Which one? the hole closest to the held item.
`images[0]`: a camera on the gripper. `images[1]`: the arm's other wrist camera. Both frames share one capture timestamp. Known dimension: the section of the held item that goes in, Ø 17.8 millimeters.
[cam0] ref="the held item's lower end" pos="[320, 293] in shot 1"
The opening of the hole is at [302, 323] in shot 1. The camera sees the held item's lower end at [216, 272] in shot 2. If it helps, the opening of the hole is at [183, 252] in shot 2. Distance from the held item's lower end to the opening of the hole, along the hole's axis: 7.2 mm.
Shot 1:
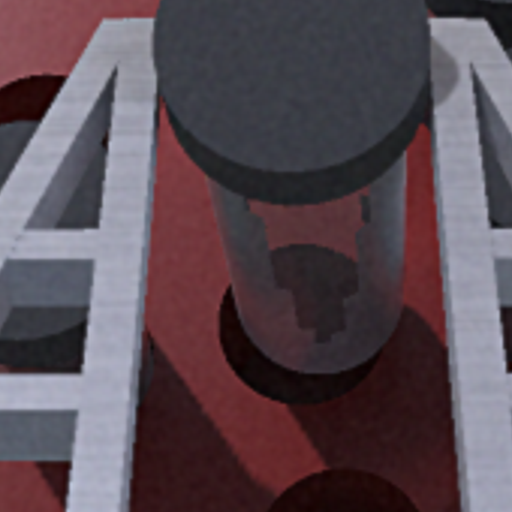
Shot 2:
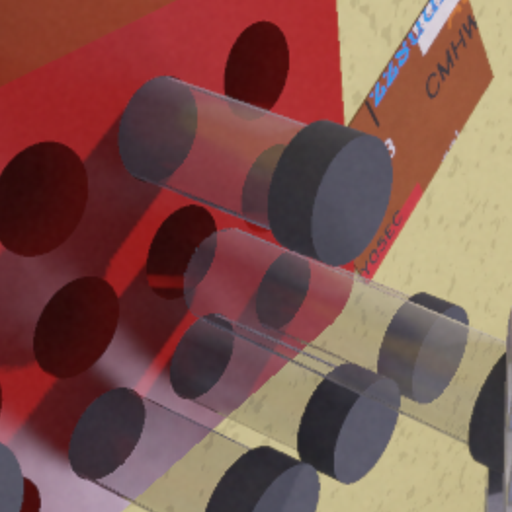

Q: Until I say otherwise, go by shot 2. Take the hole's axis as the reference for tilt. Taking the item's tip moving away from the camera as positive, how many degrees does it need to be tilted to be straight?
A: -4°

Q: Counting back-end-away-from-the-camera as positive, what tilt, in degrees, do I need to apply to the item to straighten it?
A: 4 degrees

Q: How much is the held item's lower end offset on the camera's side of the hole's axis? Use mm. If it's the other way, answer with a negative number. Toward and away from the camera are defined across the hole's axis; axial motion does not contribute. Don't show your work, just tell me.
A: -2

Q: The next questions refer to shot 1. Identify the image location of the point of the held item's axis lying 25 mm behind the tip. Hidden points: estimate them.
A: [311, 222]

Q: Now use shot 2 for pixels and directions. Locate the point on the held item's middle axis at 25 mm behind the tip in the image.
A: [322, 319]

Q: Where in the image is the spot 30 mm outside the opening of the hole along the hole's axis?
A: [315, 307]

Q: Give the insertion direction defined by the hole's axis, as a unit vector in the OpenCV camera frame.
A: [-0.87, -0.35, 0.34]

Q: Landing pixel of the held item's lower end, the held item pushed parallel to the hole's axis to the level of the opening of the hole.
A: [186, 260]

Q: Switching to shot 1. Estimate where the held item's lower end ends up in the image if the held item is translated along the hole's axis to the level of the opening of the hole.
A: [320, 315]

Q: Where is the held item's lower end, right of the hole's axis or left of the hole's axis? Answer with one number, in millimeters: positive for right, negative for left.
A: 2

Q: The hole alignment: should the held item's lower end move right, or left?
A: left

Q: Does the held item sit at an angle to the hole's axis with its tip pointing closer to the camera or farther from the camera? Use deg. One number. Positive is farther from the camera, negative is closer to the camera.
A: 4

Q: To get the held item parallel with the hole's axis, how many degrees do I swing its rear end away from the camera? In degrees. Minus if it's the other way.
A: 4
